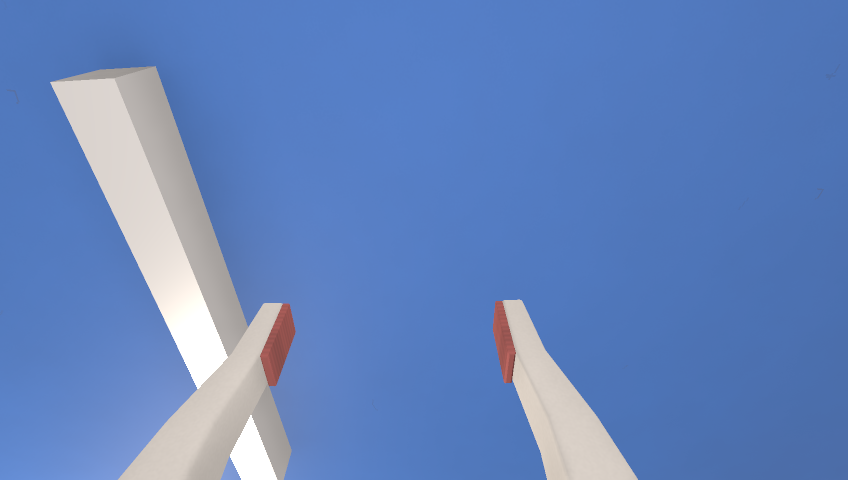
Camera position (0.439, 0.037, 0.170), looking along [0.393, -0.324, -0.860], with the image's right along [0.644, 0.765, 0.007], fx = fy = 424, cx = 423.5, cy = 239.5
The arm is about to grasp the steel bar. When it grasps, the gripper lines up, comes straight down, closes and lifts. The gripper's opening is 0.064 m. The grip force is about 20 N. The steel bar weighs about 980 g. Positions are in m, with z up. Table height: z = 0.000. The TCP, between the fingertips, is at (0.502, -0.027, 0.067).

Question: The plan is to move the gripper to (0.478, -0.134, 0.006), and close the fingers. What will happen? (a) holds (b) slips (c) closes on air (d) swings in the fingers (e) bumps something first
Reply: a

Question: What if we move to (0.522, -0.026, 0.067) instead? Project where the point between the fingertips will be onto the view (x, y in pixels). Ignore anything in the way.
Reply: (436, 349)

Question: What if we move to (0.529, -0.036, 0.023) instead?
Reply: (427, 296)

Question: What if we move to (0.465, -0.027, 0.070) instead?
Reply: (303, 246)

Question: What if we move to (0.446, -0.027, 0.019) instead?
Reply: (297, 139)
